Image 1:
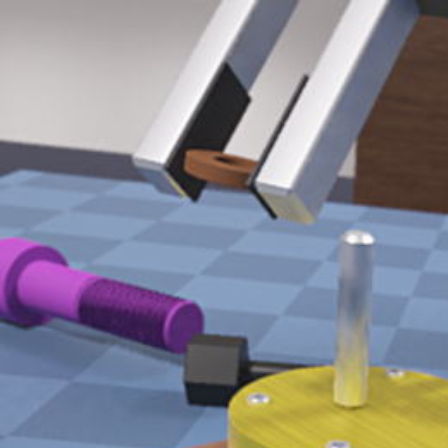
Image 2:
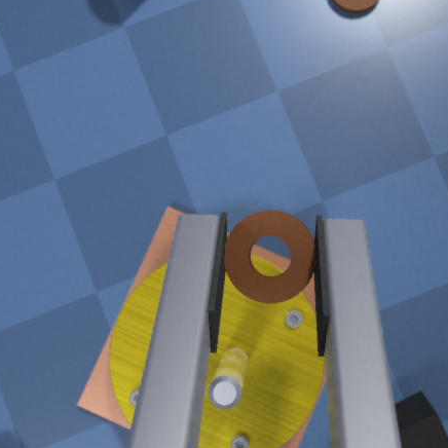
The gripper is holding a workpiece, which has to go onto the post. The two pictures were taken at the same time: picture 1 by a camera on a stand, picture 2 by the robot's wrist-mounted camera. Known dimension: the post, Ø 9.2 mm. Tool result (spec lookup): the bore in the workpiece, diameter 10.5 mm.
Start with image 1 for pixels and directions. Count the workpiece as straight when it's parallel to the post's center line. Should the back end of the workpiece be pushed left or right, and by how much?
Left, 8°

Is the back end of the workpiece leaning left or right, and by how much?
Right, 8°

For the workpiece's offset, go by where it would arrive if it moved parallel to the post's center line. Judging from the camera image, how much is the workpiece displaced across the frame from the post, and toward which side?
31.6 mm toward the left

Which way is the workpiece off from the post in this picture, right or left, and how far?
Left, 31.6 mm

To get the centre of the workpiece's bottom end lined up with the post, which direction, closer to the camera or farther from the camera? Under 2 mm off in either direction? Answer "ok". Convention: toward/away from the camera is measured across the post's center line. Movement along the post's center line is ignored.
Farther

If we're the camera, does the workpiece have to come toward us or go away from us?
away from us

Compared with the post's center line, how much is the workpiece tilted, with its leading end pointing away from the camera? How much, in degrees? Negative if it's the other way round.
-1

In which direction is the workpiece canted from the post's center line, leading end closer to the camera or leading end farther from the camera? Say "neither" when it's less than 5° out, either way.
neither

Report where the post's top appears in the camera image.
(357, 233)

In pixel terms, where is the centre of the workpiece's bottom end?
(233, 179)

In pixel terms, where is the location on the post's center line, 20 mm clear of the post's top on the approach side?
(361, 160)

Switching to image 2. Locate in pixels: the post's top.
(224, 393)

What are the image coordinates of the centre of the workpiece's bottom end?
(271, 255)

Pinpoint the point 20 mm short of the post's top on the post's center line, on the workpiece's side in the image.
(218, 412)

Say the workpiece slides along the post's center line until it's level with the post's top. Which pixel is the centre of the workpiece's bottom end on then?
(271, 254)

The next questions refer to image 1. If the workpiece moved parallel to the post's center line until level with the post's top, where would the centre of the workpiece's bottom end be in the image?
(232, 248)
